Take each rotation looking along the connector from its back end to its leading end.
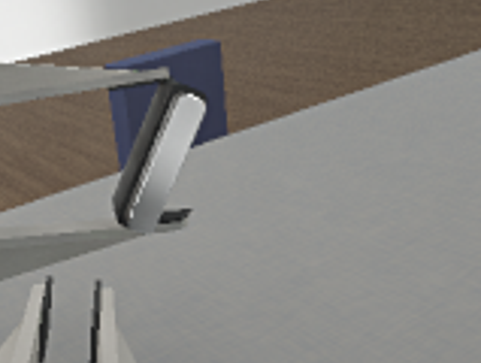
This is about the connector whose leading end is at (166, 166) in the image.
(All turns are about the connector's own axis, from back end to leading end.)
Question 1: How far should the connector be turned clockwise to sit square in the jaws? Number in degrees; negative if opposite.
31
